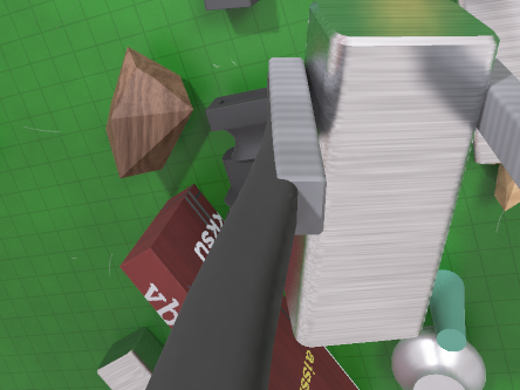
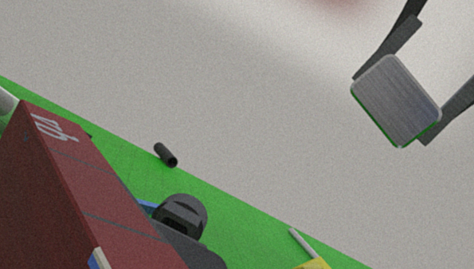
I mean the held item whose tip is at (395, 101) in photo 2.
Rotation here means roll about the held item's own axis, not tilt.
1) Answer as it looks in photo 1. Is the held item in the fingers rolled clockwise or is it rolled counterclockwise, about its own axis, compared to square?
Counterclockwise

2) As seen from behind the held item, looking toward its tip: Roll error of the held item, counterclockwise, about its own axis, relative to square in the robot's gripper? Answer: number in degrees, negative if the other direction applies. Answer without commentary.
7
